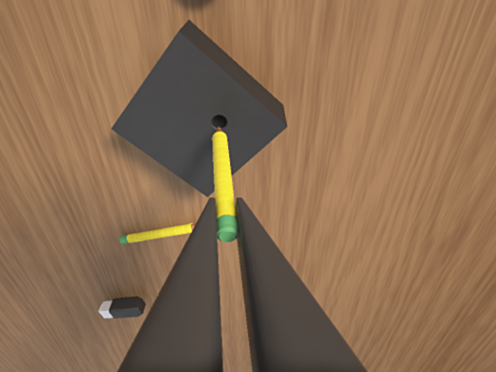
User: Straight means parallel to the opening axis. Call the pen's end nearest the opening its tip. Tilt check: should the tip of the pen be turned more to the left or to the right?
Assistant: right
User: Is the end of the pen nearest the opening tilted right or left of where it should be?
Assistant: left
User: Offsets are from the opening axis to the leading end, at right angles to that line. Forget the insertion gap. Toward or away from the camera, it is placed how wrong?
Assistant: Too far away from the camera
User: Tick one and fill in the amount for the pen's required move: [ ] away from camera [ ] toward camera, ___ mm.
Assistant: Toward camera, 3 mm
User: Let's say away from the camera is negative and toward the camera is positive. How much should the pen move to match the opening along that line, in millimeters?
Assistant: +3 mm
